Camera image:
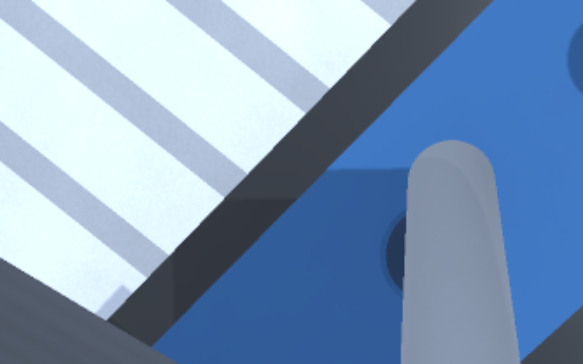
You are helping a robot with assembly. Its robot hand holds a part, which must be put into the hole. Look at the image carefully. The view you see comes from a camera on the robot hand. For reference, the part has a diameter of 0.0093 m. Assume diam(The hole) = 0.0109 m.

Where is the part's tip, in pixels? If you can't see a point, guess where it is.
(451, 181)

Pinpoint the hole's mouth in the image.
(432, 255)

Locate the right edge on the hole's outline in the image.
(480, 255)

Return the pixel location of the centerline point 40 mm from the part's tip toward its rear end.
(458, 341)

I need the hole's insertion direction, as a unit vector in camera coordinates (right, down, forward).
[0.14, -0.24, 0.96]

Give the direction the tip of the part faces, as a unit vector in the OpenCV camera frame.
[0.04, -0.53, 0.85]

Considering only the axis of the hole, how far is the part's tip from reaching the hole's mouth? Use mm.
Hard to tell when looking along the axis: probably 2 to 18 mm. A side view would help.

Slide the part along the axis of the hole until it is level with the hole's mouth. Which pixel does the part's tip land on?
(455, 181)

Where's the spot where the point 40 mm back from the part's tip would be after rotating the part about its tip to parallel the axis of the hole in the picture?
(411, 181)

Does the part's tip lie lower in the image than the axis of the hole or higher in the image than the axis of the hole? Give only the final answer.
Higher

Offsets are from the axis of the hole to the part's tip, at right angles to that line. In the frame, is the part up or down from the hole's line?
It's up from the line in the frame.

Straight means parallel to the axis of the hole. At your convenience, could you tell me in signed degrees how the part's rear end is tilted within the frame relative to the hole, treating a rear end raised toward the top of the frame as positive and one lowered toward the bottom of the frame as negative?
-18°

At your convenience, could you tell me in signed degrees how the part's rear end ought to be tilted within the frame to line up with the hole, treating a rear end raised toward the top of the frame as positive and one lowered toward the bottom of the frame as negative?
+18°

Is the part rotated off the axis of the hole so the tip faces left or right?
Left

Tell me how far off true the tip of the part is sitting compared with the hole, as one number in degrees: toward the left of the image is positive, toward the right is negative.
5°
